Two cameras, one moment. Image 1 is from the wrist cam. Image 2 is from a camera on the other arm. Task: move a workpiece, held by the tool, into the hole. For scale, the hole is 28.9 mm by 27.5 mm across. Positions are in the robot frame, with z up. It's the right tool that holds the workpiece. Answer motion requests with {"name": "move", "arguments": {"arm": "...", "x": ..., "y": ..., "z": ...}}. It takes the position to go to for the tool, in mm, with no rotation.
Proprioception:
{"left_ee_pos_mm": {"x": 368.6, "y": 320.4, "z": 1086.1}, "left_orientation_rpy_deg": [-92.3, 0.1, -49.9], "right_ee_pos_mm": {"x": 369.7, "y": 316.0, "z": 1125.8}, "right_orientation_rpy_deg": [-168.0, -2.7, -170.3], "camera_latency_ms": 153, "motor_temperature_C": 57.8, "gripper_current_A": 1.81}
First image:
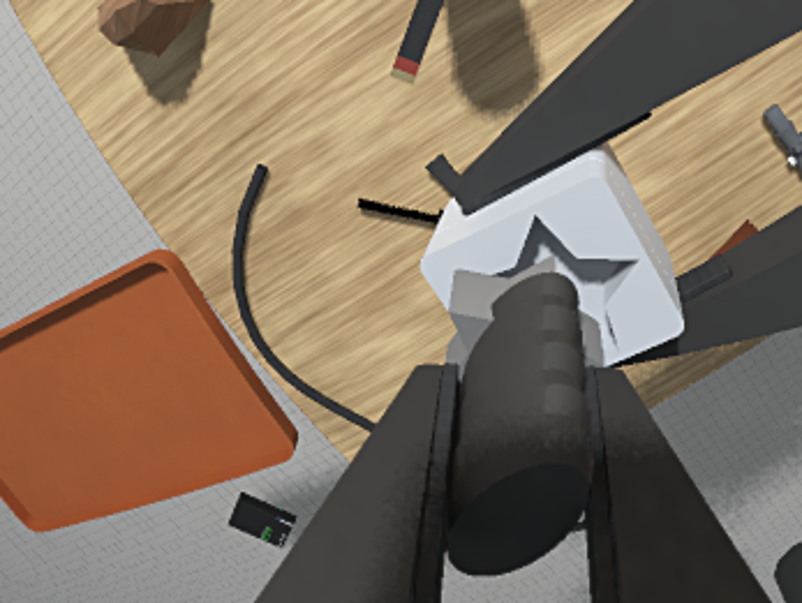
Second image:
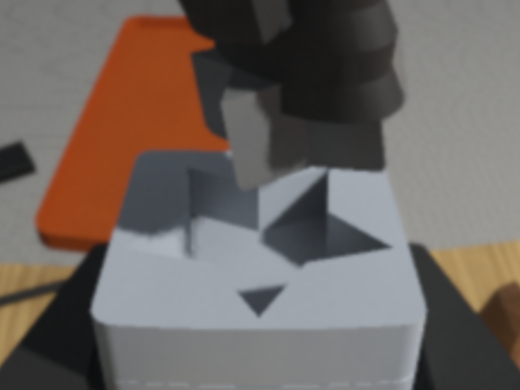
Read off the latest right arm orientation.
[-168.0, -2.7, -170.3]
